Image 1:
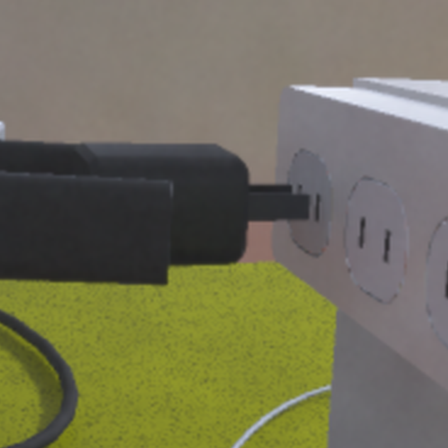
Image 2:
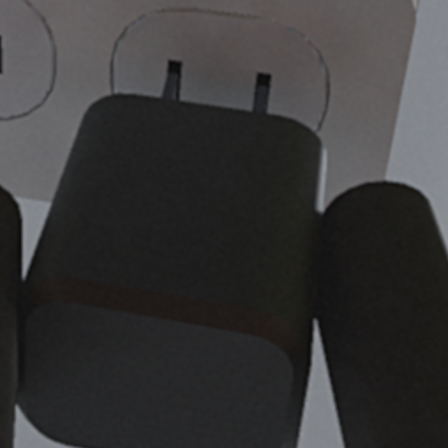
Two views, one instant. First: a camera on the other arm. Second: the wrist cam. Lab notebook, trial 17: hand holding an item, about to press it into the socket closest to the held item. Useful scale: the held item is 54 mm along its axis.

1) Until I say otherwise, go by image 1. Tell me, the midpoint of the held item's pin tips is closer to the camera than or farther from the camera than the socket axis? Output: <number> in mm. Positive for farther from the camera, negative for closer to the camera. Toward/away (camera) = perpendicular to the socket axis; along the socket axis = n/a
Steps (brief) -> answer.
Image 1: tip at (299, 201), socket at (308, 202)
Image 2: tip at (216, 96), socket at (217, 86)
Let g be the gap along the axis, d the offset away from image 1's camera, and s the offset downward in image 1
s ≈ -0.3 mm
In image 1 it looks 2.0 mm out along the axis: 0.93 g + 0.36 d = 2.0
In image 2 it looks 0.1 mm across the axis (right is positive): 0.96 d - 0.29 s = 0.1
Solving: g = 2.1 mm, d = 0.0 mm
Answer: 0.0
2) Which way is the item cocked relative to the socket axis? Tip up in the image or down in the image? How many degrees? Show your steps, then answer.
Tip at (299, 201)
30 mm back along its center line: (181, 202)
If it were straight, that would be at (181, 203)
The difference has a component of 0.1 px up in the image
At about 4.22 px/mm, that's 0.1 / 4.22 = 0.0 mm
Its back end leans asin(0.0 / 30) = 0° that way
Answer: 0°
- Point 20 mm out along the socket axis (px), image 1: (230, 203)
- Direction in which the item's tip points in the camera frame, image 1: [0.93, -0.02, 0.37]
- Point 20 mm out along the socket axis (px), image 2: (198, 174)
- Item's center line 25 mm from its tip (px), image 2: (191, 212)
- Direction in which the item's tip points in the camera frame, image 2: [0.22, -0.51, 0.83]
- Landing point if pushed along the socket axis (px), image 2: (218, 87)
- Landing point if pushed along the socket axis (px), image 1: (308, 201)
